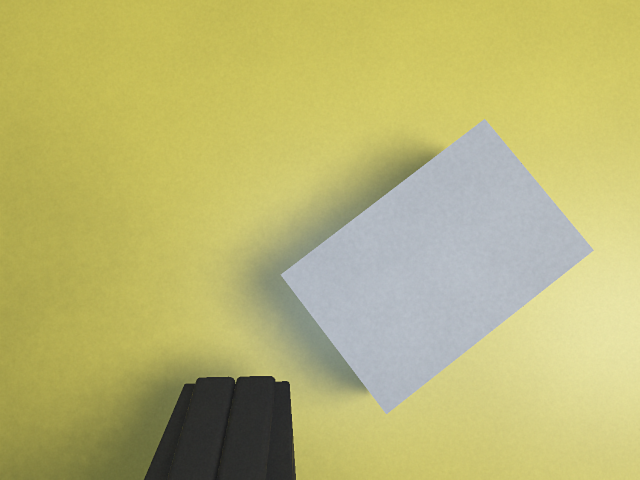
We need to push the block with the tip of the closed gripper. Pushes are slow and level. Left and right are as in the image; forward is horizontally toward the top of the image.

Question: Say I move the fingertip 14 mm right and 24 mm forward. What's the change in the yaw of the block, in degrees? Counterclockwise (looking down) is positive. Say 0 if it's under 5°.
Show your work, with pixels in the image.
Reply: The push goes from [243, 438] to [326, 293].
In the image, it goes mostly up.
The center of mass is at [425, 266].
The push's line passes left of the center of mass.
Pushing up, left of the center of mass, turns it clockwise.
Answer: -24

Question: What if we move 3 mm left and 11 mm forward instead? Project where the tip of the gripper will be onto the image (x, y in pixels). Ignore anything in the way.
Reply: [227, 371]

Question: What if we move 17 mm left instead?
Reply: [143, 437]

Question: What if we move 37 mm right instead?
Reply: [466, 439]

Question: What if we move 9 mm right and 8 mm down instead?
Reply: [302, 427]
